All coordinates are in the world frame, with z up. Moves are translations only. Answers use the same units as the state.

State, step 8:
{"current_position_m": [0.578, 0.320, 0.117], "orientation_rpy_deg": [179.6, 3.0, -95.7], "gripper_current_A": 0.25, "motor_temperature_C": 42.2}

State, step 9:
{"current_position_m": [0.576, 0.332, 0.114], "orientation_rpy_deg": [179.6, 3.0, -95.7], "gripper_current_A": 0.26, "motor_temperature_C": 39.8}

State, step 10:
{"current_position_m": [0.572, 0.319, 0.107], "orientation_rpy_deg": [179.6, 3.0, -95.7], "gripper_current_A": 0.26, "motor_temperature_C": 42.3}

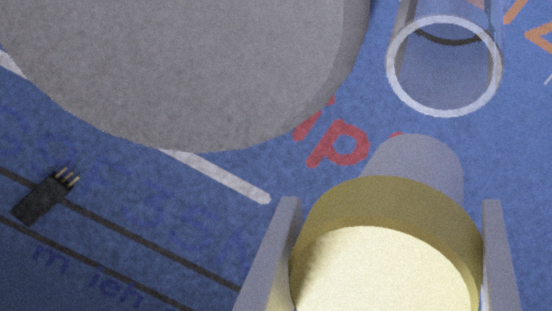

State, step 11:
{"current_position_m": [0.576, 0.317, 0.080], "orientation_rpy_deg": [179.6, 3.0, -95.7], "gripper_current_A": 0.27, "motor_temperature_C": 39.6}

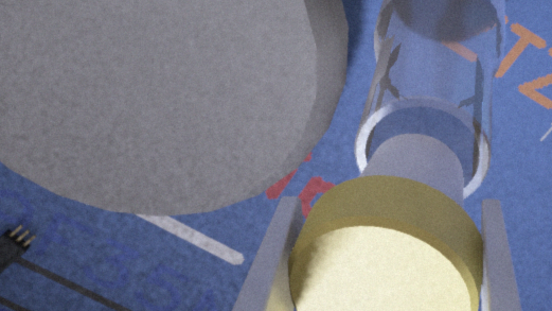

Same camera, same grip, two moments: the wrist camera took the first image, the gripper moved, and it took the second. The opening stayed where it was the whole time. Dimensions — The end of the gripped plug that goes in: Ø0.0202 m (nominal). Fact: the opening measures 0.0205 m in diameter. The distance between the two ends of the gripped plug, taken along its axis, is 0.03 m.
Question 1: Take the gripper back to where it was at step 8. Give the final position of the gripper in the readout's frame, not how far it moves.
[0.578, 0.320, 0.117]
